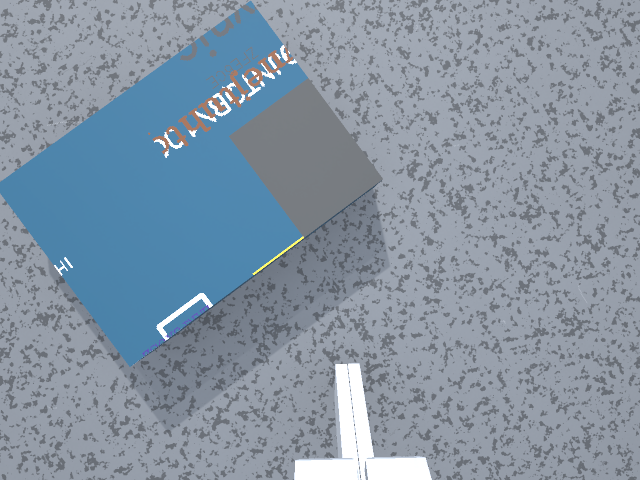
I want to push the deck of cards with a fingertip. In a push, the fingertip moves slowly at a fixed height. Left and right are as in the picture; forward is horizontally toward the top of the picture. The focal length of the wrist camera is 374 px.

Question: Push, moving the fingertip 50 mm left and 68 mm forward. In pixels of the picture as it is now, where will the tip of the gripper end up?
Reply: [188, 169]

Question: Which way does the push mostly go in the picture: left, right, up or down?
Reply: up

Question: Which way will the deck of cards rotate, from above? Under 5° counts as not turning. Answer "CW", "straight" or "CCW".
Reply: straight

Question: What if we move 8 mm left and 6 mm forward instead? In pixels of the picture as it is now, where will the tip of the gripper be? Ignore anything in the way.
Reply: [320, 362]
